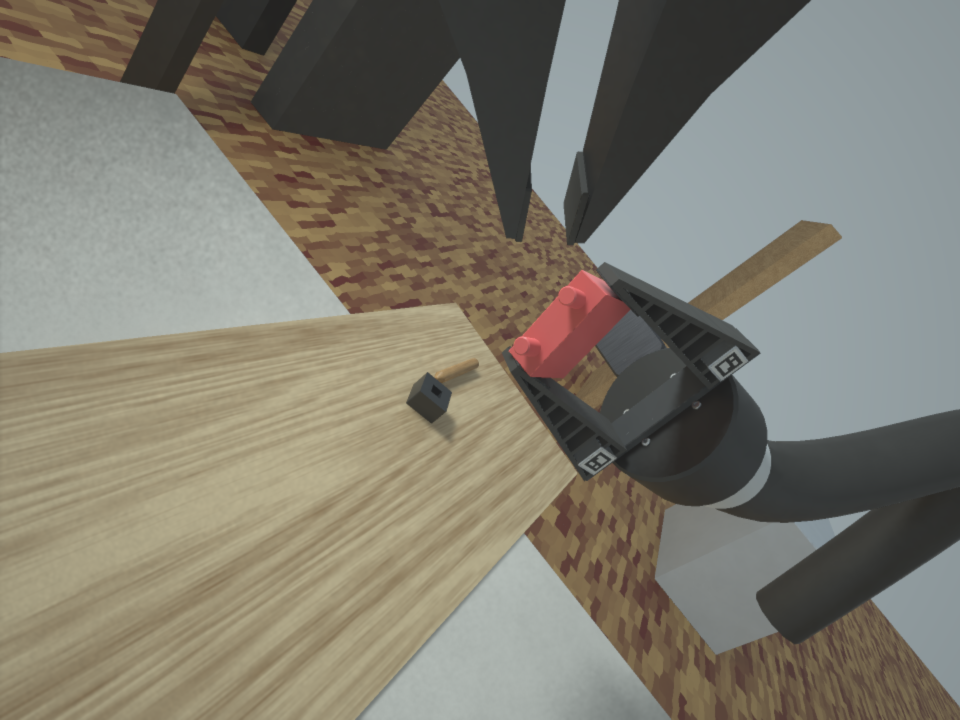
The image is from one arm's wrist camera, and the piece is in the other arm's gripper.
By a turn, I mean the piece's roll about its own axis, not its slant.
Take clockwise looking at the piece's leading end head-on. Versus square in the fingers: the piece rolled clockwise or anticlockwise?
Anticlockwise
